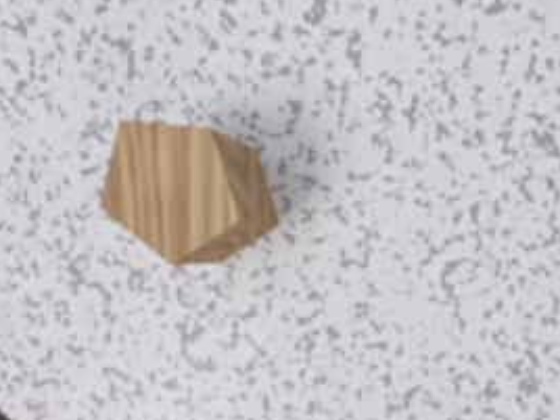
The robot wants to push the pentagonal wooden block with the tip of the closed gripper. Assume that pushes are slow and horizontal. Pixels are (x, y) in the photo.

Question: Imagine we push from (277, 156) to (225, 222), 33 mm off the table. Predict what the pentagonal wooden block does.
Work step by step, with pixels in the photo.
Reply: In the photo, it goes mostly down.
The center of mass is at (197, 195). Projected to the push's height, it's at (182, 192).
The push's line passes right of the center of mass.
Pushing down, right of the center of mass, turns it clockwise.
Answer: It slides, and turns clockwise by about 35° (seen from above).
